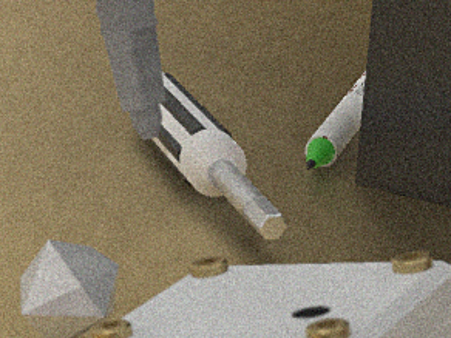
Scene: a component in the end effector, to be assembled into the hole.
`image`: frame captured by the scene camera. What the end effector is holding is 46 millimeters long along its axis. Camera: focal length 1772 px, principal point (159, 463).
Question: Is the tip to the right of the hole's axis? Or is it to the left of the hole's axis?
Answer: left
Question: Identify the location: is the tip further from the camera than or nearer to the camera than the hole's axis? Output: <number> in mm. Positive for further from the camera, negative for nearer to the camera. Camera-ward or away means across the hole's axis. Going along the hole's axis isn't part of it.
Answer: +24.9
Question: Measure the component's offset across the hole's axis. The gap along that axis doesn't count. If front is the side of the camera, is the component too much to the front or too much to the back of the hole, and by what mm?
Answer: Too much to the back, 24.9 mm.
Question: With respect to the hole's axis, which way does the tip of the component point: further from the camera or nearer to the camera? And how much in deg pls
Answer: nearer, 2°
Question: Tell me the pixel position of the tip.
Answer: (150, 137)
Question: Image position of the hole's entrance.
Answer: (311, 312)
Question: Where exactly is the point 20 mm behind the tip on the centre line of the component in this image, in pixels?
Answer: (126, 11)
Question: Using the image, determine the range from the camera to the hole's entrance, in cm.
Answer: 27.0 cm
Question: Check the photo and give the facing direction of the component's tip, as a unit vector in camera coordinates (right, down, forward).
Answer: [0.19, 0.93, 0.32]
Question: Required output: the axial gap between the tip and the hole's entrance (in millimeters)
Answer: 25.8 mm
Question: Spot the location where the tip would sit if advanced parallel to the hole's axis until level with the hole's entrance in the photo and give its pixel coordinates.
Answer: (177, 290)
